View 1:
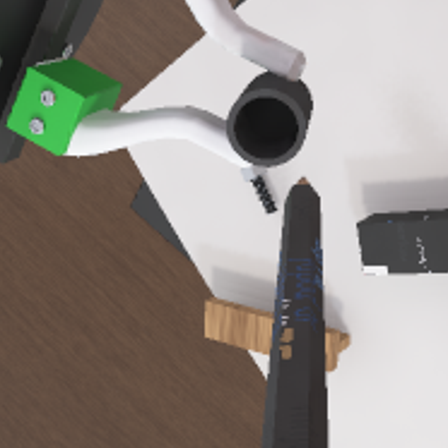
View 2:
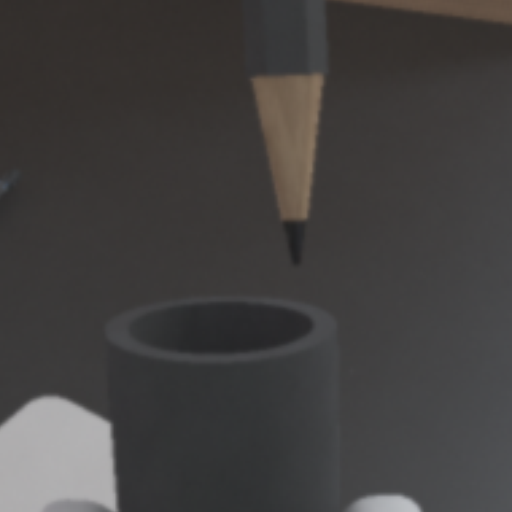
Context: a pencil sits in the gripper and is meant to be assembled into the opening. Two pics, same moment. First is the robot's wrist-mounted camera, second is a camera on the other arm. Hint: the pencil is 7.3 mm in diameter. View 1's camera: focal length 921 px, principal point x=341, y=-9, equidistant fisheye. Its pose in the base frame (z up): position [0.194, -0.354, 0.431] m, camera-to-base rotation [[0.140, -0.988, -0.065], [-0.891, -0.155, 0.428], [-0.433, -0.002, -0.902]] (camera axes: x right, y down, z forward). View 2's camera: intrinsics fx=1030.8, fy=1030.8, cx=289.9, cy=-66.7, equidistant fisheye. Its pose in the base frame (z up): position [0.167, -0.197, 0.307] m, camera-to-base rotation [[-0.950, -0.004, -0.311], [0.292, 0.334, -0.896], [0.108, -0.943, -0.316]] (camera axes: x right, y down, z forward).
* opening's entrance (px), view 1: x=266, y=128
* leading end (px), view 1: x=303, y=177
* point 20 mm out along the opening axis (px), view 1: x=256, y=148
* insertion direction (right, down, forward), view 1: [0.02, -0.06, 1.00]
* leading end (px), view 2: x=296, y=264
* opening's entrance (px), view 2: x=220, y=326
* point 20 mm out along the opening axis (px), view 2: x=212, y=73
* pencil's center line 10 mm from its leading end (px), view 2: x=291, y=155
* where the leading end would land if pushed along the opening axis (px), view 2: x=297, y=285
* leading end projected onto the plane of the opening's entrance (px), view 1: x=304, y=175
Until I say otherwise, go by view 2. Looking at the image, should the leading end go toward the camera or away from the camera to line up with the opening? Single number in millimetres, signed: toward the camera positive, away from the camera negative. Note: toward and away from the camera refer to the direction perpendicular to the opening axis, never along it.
12.2
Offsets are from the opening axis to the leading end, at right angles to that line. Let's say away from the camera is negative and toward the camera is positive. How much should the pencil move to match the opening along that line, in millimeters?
+12.2 mm
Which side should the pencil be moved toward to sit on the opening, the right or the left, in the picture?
left
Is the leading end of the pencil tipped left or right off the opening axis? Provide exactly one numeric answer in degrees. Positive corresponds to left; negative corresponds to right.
-1.4
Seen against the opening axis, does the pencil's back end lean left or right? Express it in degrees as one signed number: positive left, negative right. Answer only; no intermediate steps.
1.4
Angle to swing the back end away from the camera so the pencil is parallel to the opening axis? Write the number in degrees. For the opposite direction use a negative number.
-2.6
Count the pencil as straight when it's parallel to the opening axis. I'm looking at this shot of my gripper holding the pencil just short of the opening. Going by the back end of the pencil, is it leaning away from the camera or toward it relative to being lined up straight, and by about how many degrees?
Away from the camera, 2.6°
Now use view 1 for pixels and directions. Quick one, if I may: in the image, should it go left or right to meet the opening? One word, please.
left
